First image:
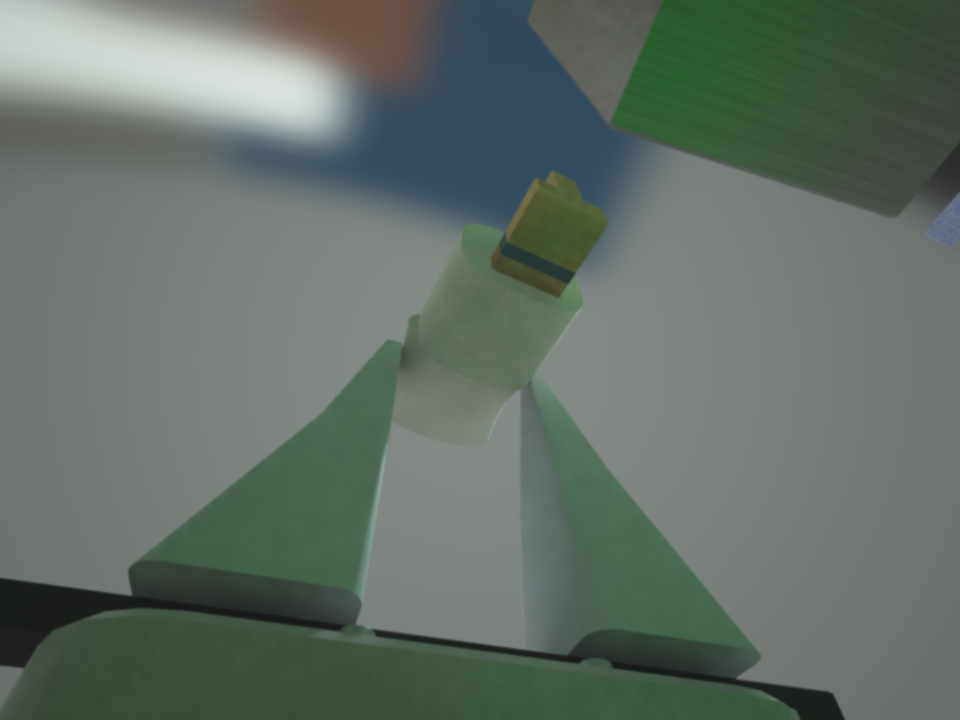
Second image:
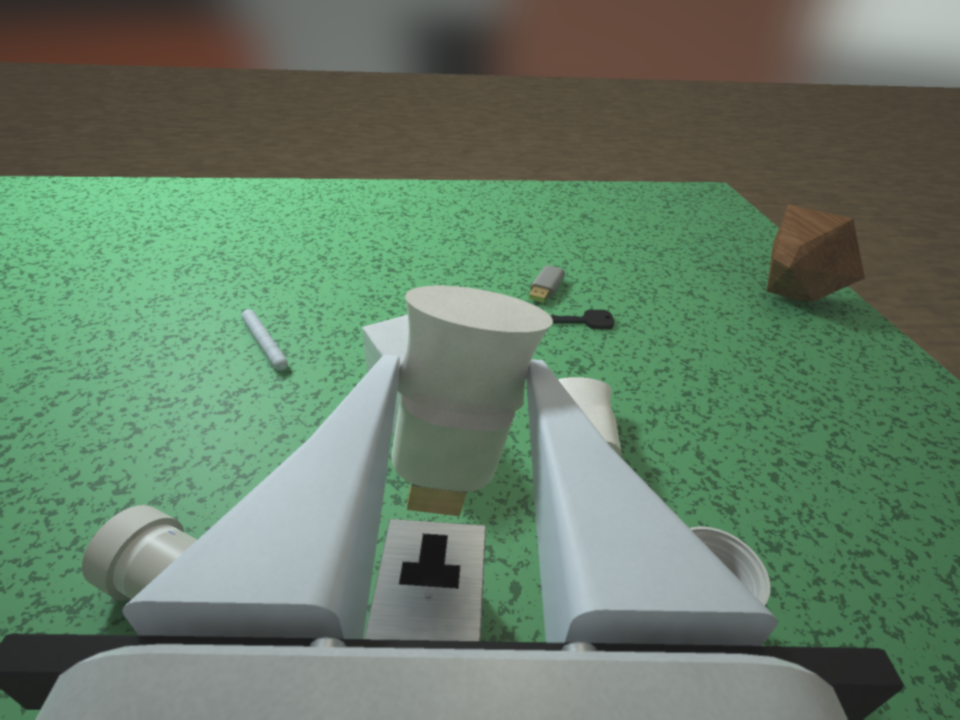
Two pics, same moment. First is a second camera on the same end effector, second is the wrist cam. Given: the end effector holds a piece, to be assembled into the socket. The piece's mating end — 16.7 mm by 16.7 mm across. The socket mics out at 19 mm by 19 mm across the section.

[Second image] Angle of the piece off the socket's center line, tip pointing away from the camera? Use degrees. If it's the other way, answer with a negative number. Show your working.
Tip at [434, 492]
50 mm back along its center line: [462, 378]
If it were straight, that would be at [432, 374]
The difference has a component of 3.0 px towards the camera
At about 2.43 px/mm, that's 3.0 / 2.43 = 1.2 mm
Its back end leans asin(1.2 / 50) = 1° that way, so its tip points away from the camera
Answer: 1
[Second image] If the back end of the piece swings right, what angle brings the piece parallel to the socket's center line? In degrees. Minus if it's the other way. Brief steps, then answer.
Tip at [434, 492]
50 mm back along its center line: [462, 378]
If it were straight, that would be at [432, 374]
The difference has a component of 29.8 px right
At about 3.76 px/mm, that's 29.8 / 3.76 = 7.9 mm
Its back end leans asin(7.9 / 50) = 9° that way, so its tip points left
Answer: -9
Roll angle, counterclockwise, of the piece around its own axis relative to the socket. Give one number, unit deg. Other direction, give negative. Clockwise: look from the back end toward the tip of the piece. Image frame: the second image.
3
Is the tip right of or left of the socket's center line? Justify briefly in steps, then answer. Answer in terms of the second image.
Tip at [434, 492], socket at [432, 559]
Gap along the axis ≈ 24.8 mm
Pushed straight in, it lands at [435, 537]
Its miss has a component of 3.4 px right
Scale that way ≈ 2.91 px/mm
Offset = 3.4 / 2.91 = 1.2 mm
Answer: right
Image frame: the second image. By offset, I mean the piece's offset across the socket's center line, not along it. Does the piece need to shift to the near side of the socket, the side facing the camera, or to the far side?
near
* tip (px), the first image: [569, 189]
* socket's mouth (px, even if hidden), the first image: [635, 72]
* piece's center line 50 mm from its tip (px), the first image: [466, 359]
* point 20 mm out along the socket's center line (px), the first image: [587, 183]
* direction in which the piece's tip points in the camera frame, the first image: [0.44, -0.71, -0.55]
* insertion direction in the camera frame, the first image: [0.29, -0.75, -0.60]
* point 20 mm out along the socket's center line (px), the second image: [431, 524]
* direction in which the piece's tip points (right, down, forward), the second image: [-0.20, 0.76, 0.62]
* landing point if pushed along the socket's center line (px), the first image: [622, 61]
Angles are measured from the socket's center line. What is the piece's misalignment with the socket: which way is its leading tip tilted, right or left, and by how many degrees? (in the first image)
Right, 9 degrees
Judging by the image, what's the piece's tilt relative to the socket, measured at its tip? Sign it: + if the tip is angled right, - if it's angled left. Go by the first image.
9°
